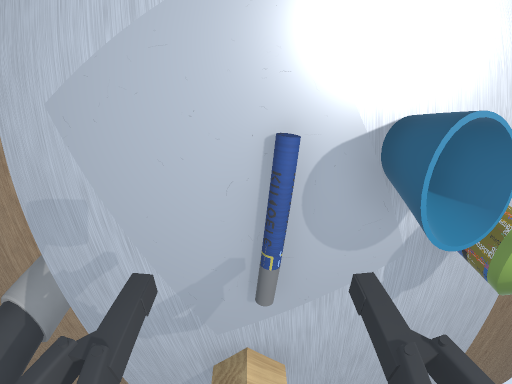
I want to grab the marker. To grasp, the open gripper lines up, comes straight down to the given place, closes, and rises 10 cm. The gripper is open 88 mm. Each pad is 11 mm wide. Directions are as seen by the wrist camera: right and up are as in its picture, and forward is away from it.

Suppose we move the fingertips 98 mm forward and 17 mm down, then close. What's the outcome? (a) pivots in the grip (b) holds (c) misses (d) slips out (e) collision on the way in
b
